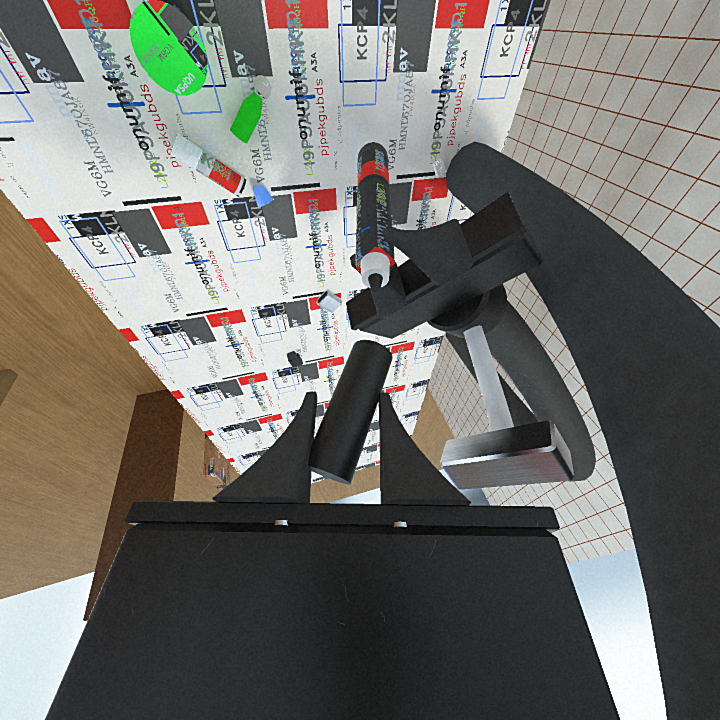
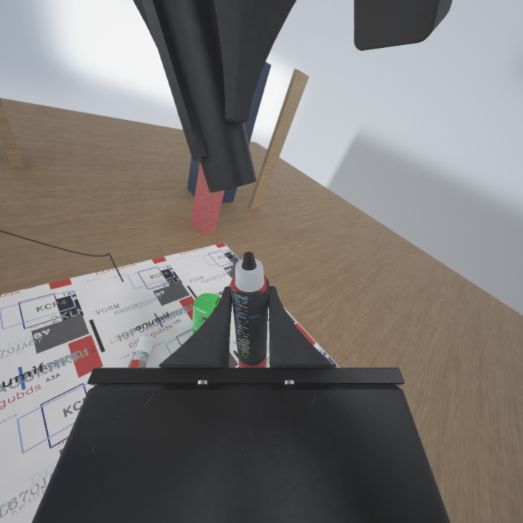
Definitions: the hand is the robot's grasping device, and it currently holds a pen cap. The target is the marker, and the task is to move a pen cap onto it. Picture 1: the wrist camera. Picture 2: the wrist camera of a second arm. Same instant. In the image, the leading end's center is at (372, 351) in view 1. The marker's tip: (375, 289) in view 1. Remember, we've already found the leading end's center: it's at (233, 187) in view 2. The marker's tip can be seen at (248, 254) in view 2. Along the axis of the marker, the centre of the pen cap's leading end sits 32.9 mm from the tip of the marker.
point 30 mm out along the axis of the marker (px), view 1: (376, 340)
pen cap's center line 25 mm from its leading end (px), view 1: (354, 400)
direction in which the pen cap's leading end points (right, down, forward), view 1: [0.33, -0.83, 0.46]
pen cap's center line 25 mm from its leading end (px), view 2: (213, 112)
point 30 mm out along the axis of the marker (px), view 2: (246, 192)
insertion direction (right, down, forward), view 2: [0.00, 0.81, 0.58]
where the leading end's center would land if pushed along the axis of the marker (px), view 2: (238, 257)
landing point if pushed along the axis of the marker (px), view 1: (372, 296)
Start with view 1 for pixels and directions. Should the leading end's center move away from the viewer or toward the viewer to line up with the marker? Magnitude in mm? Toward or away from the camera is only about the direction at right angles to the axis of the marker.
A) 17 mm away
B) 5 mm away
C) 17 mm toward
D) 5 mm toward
D
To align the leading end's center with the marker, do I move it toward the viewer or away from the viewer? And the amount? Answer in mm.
toward, 5 mm
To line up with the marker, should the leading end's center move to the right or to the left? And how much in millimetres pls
right, 2 mm
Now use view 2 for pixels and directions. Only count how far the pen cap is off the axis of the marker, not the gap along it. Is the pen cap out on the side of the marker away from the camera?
No
